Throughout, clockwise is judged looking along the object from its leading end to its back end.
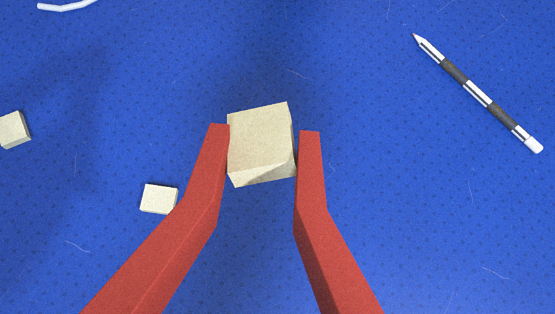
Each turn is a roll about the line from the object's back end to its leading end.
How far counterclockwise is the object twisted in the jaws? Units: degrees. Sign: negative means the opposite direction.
-15
